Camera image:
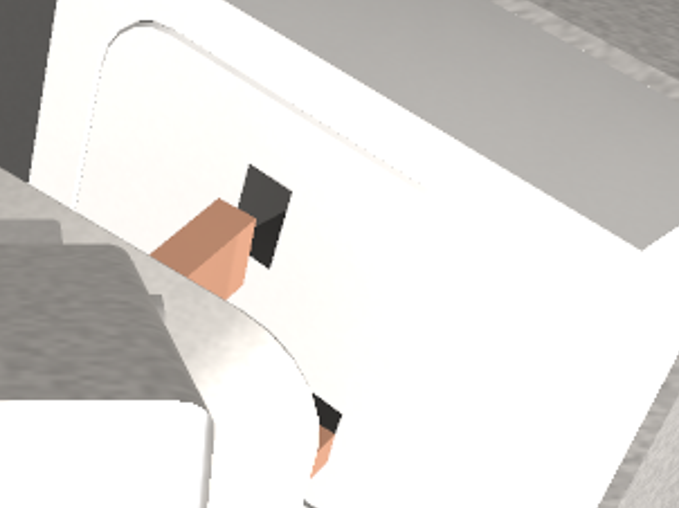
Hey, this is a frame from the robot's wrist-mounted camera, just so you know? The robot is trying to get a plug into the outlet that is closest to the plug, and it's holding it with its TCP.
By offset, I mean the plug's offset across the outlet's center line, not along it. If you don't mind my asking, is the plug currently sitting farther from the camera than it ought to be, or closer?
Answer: closer

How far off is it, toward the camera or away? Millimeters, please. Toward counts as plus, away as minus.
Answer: +5.9 mm

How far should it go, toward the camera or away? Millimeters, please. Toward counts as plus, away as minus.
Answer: -5.9 mm

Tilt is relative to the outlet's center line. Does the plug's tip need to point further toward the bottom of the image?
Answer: Yes

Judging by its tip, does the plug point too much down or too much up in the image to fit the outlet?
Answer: up
